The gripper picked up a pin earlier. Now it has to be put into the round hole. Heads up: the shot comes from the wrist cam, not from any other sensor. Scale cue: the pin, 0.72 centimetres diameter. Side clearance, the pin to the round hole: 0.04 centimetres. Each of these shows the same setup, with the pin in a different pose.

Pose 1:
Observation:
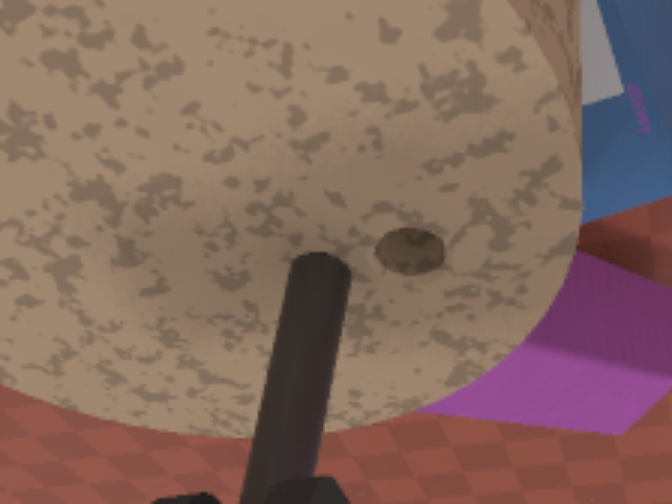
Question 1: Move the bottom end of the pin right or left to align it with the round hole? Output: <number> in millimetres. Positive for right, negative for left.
10

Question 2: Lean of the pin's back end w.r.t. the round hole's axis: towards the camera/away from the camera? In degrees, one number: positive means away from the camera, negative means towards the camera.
0

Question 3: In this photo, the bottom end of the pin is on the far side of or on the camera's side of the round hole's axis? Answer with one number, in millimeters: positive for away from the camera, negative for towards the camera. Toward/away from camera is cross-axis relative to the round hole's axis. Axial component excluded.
3

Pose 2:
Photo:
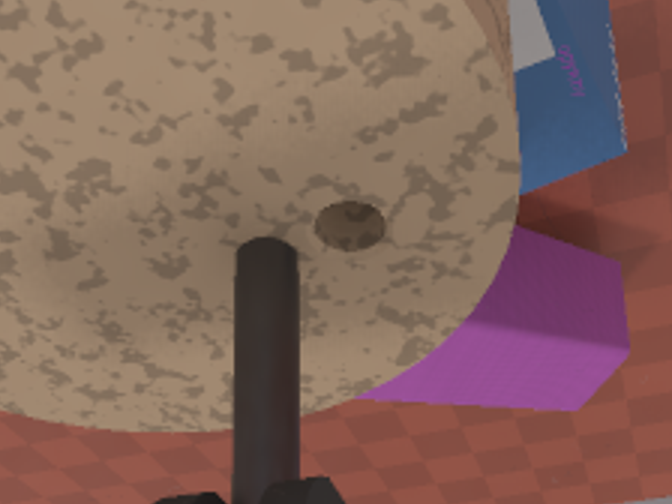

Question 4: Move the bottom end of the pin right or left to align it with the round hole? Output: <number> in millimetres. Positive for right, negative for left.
9

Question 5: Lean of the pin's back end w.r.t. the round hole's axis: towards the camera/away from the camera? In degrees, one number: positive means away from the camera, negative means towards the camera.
5

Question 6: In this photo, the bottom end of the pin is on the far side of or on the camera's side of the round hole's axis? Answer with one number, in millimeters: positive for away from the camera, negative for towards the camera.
3

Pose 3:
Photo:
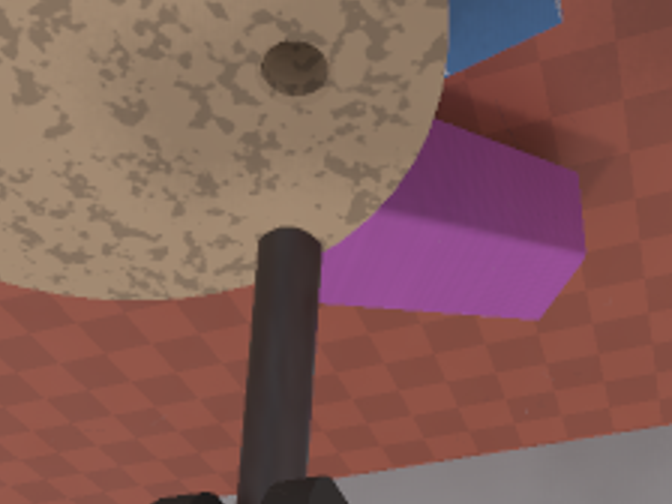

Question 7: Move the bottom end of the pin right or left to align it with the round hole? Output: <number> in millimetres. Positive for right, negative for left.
0

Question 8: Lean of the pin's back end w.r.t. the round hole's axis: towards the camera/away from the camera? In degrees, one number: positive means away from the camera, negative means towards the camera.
9

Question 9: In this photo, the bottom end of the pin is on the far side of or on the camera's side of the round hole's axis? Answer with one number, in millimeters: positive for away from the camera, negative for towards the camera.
0

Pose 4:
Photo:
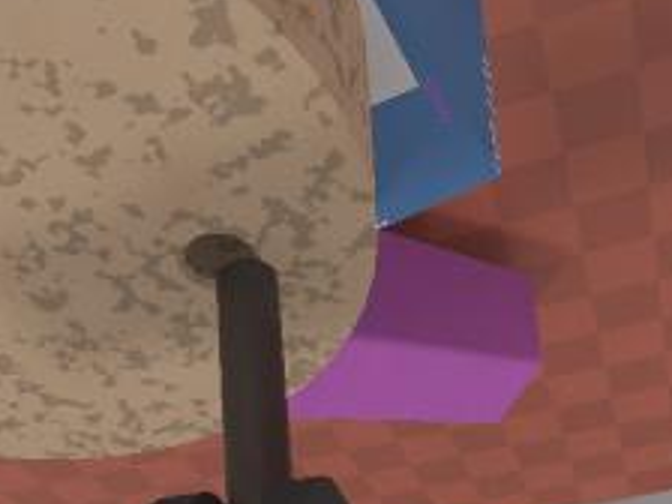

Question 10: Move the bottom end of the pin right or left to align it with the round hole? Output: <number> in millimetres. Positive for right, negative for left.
-3

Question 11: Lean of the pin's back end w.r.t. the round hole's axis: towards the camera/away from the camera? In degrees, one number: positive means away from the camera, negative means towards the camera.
-1

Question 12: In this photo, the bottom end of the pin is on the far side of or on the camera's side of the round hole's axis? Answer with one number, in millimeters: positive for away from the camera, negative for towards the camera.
1

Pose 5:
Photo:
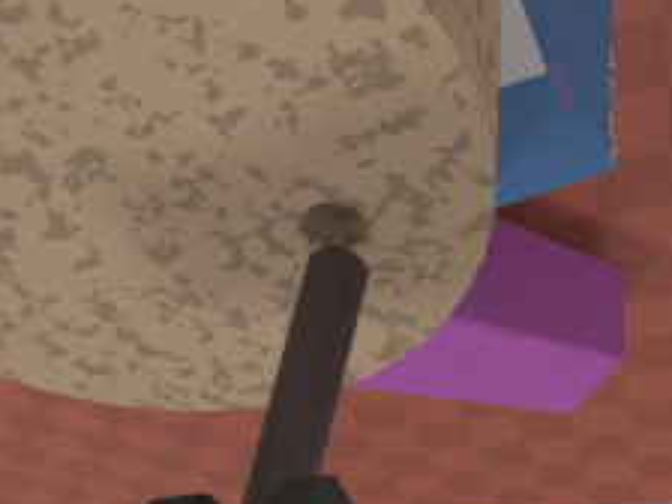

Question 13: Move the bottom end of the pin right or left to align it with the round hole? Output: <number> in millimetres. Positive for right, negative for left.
-1

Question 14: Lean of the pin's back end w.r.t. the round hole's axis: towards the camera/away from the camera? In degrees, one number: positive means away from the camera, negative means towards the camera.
2

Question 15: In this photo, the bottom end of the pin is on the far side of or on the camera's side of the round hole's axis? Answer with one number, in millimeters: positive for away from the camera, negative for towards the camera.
-1

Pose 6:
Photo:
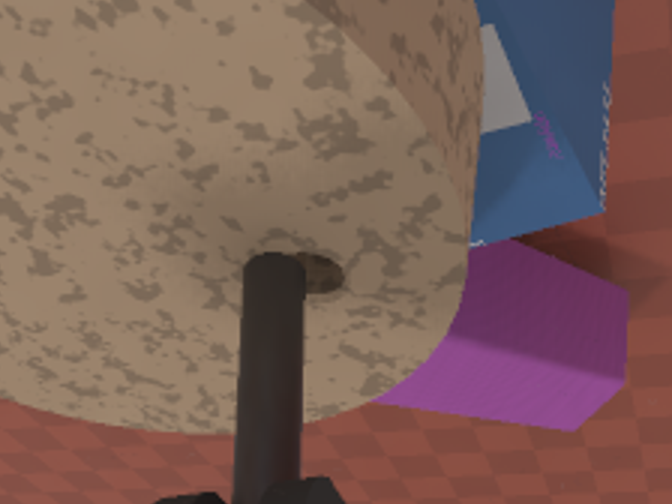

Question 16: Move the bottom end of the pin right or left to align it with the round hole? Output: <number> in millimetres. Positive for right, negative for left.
4

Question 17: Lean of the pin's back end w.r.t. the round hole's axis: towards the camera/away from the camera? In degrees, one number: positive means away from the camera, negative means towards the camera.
-4

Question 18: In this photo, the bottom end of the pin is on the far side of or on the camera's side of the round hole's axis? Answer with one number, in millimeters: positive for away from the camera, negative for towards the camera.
-2

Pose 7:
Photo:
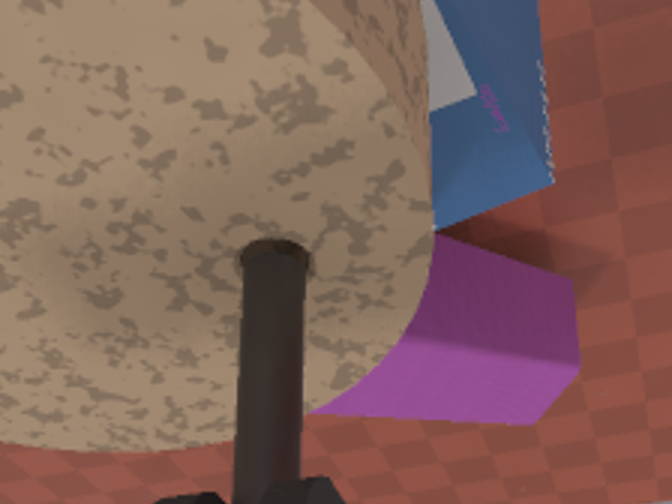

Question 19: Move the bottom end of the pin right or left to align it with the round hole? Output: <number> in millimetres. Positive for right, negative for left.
0

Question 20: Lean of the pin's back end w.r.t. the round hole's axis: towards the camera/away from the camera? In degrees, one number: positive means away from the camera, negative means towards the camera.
0

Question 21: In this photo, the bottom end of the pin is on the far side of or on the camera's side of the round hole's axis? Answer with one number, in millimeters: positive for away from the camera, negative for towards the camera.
0

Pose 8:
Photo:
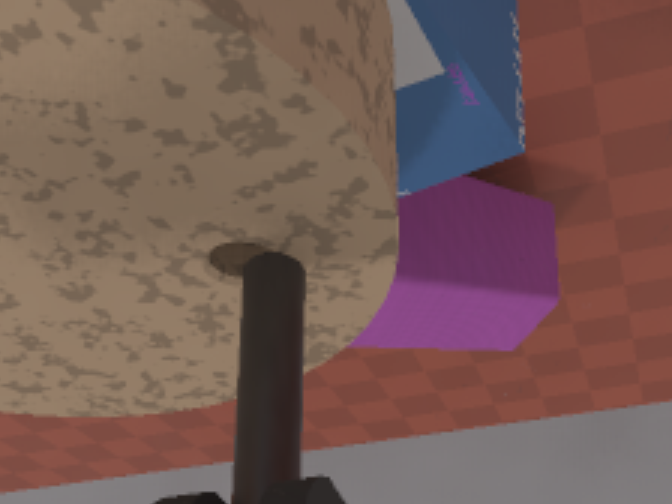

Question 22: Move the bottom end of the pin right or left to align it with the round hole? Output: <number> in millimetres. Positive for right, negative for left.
-4

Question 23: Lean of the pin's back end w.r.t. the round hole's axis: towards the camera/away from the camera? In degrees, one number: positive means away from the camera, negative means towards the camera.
-8

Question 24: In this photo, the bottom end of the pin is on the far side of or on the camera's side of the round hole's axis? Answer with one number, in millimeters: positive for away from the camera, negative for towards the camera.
-2
